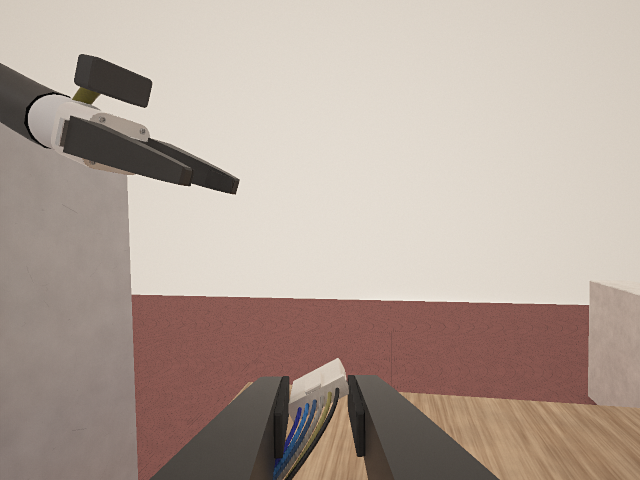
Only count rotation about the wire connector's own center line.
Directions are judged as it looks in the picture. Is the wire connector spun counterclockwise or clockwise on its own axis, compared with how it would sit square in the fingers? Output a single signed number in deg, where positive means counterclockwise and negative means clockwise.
27
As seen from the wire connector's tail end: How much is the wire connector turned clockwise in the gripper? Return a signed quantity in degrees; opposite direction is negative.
-27
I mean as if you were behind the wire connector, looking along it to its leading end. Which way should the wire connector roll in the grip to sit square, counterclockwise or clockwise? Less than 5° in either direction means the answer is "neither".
clockwise
